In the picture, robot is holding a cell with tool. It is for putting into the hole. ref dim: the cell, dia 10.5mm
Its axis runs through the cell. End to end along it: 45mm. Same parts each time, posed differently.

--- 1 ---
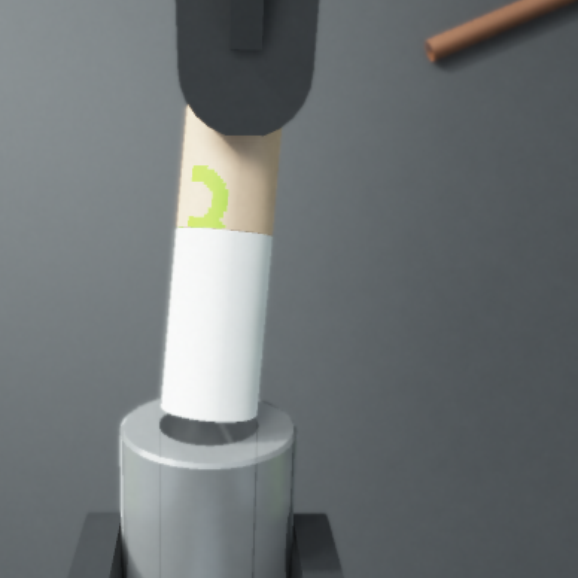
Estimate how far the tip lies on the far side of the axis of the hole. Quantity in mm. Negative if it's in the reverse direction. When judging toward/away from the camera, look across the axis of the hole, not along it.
0.1
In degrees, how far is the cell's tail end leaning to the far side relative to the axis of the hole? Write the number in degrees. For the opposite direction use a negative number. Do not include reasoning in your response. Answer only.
12
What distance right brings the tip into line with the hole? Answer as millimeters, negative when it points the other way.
0.0
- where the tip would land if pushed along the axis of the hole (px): (209, 423)
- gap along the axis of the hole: 1.2 mm

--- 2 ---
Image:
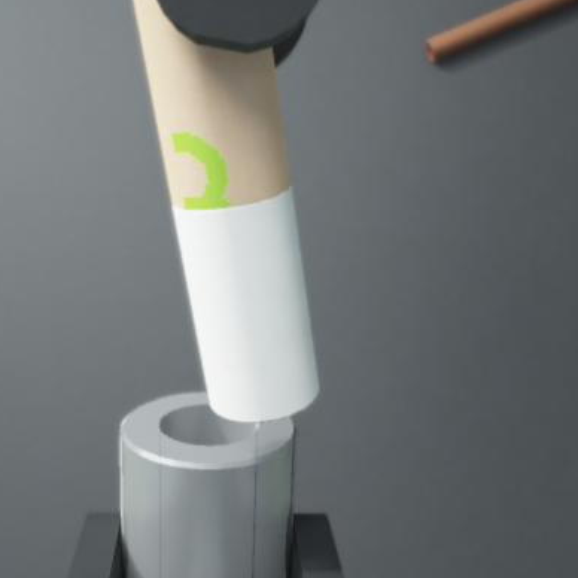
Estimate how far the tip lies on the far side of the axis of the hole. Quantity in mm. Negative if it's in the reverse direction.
-9.0
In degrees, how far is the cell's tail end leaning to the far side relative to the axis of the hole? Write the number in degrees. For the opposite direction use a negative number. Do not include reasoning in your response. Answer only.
-6
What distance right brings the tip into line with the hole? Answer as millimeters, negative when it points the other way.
-5.7
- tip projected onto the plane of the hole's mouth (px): (262, 463)
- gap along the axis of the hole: 7.0 mm
